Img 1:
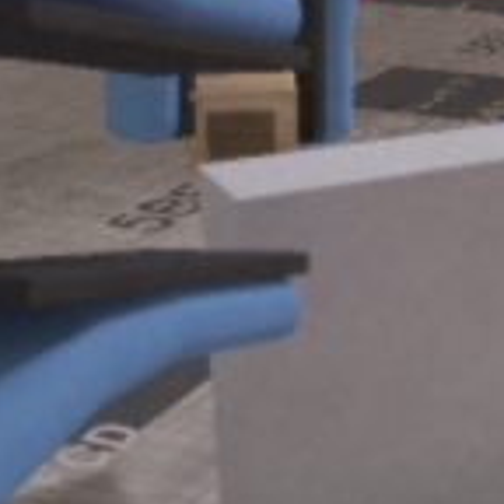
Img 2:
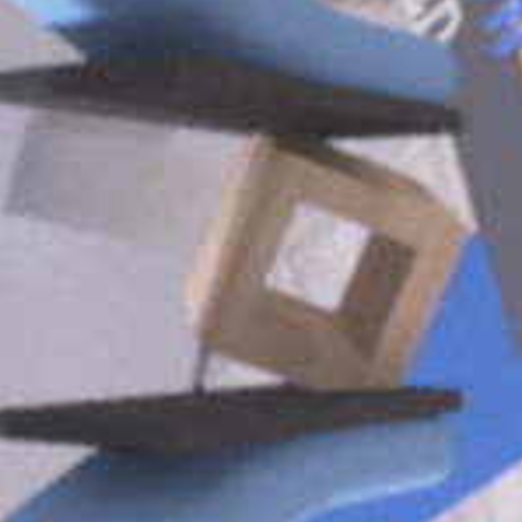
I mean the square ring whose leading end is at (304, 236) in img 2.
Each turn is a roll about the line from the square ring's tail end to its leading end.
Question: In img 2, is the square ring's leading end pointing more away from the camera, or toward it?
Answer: Away
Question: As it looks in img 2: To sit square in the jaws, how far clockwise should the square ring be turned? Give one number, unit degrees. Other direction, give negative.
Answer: -20
